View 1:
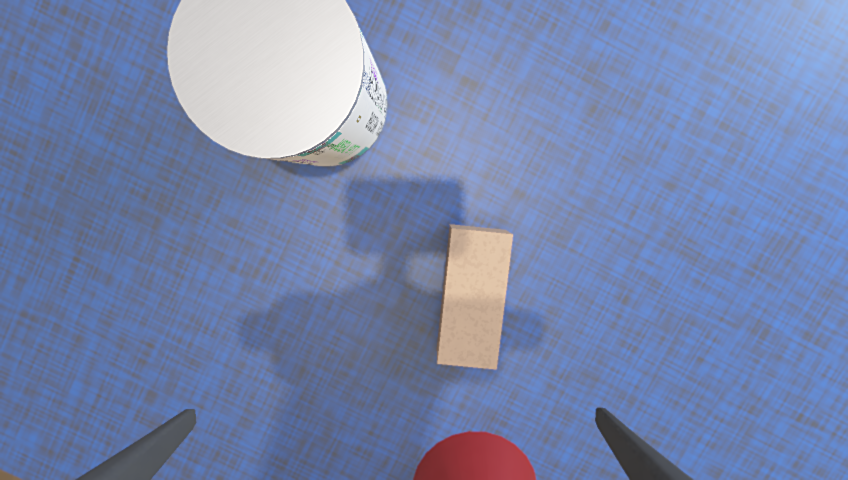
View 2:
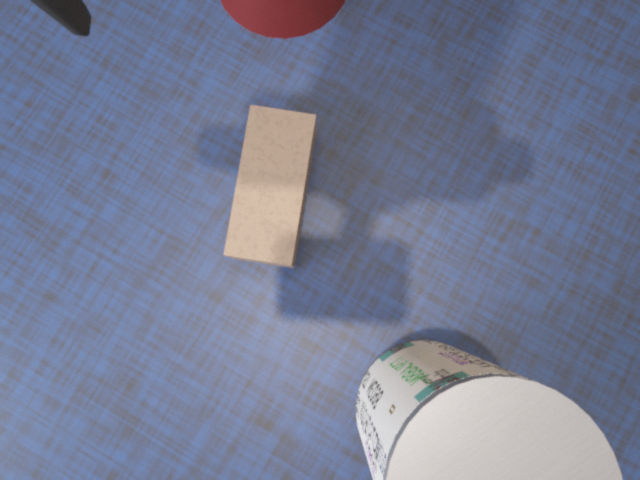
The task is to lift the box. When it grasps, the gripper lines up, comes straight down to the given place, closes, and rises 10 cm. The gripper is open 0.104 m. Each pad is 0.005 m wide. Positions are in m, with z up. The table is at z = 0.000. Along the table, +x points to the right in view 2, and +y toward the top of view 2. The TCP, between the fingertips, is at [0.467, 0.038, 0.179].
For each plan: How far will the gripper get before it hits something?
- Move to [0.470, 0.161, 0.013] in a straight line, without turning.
About 0.193 m
